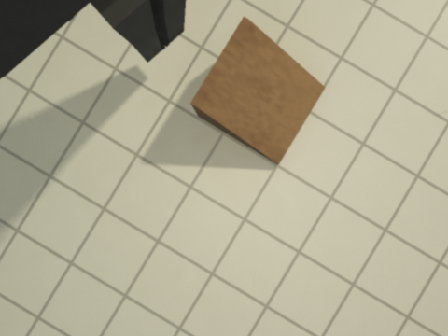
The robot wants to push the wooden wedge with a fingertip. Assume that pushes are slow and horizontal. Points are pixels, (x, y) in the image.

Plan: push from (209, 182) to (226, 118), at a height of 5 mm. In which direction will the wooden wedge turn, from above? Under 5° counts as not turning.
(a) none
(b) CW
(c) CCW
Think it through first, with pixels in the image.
In the image, it goes mostly up.
The center of mass is at (250, 91).
The push's line passes left of the center of mass.
Pushing up, left of the center of mass, turns it clockwise.
Answer: b
